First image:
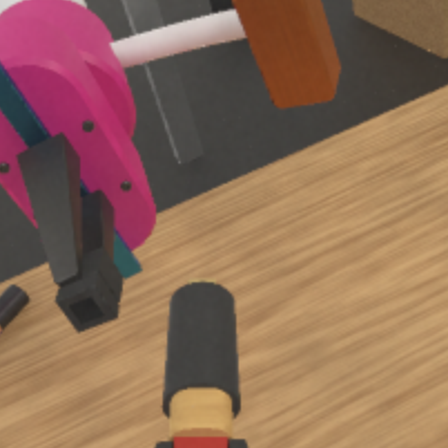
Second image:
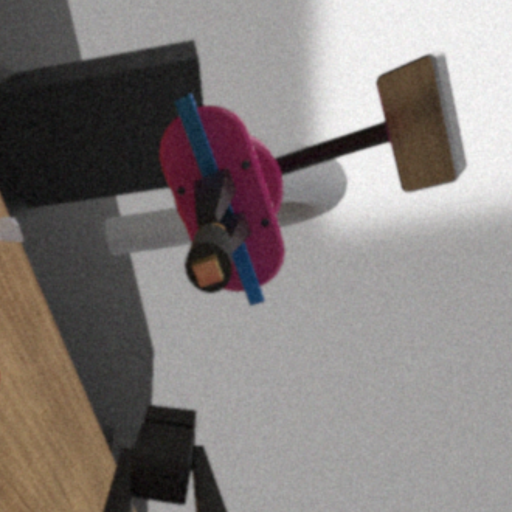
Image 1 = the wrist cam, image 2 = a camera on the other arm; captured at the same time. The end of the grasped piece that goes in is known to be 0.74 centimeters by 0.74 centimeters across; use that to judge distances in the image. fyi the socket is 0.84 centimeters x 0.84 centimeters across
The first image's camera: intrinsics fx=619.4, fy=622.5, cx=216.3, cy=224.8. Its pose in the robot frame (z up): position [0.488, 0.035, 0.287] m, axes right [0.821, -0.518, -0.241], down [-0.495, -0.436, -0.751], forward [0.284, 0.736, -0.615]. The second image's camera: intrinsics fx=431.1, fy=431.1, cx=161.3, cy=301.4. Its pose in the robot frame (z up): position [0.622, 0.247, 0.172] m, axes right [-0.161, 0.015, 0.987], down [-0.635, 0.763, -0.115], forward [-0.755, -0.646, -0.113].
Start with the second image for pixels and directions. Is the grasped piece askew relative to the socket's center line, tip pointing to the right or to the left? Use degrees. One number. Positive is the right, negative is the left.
+2
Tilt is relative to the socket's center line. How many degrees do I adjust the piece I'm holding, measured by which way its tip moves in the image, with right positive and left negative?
-2°
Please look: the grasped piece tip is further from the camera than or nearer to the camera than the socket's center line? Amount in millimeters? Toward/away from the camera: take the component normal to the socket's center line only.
Nearer, 43.6 mm
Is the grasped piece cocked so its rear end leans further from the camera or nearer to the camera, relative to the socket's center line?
Further
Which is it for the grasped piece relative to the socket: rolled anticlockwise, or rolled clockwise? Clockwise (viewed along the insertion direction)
Clockwise
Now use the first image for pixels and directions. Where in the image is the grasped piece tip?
(202, 289)
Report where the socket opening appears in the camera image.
(86, 310)
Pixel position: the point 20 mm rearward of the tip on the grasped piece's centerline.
(202, 342)
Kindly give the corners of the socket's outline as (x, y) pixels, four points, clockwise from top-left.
(68, 305), (91, 296), (104, 315), (81, 324)
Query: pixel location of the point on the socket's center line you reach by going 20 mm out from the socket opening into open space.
(76, 354)
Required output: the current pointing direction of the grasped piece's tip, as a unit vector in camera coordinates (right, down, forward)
[-0.01, -0.56, 0.83]
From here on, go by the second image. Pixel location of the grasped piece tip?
(207, 273)
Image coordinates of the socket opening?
(172, 426)
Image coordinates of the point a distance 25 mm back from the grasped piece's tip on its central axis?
(210, 254)
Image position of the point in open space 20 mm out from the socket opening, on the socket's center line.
(181, 389)
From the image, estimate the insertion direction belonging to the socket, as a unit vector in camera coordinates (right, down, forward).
[-0.19, 0.39, -0.90]
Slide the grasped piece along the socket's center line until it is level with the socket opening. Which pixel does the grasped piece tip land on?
(200, 299)
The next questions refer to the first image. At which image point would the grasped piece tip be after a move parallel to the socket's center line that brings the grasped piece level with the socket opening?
(201, 246)
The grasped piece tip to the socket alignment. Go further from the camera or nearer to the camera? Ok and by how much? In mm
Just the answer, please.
Further, 28.6 mm
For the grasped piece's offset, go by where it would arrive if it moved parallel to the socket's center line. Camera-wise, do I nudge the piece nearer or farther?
farther
